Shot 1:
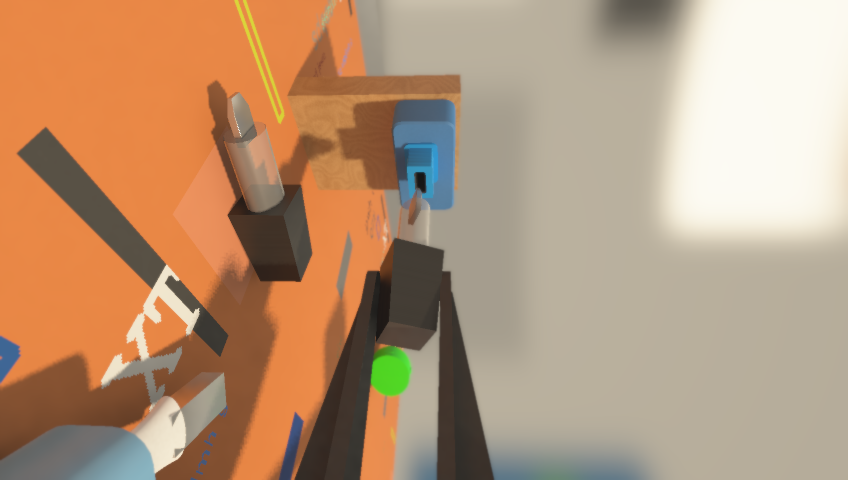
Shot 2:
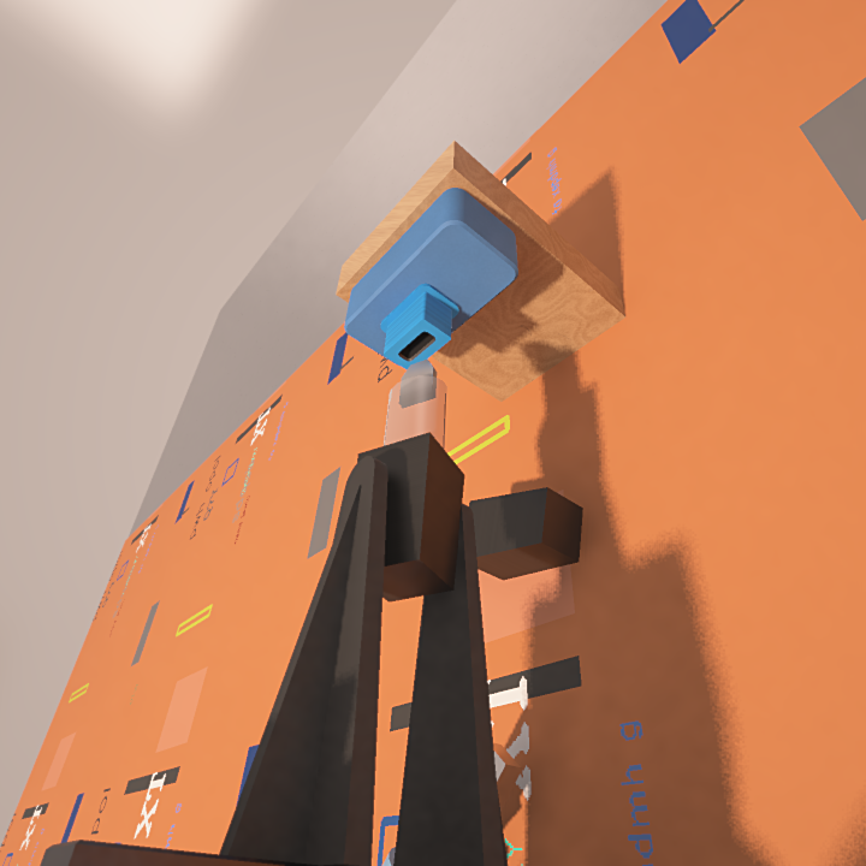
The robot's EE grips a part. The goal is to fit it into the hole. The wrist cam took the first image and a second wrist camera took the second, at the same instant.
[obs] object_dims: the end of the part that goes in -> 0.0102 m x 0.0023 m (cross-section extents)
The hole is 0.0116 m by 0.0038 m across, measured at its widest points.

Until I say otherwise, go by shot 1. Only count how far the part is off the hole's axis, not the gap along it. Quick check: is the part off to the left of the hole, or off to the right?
It's off to the left.
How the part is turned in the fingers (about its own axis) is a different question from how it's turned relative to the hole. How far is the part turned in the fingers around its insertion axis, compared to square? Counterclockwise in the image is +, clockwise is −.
-21.8°
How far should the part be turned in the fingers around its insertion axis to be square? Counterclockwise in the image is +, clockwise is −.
21.8°
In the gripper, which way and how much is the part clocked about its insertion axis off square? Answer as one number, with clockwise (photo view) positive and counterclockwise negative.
21.8°
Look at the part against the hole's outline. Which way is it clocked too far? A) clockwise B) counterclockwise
A
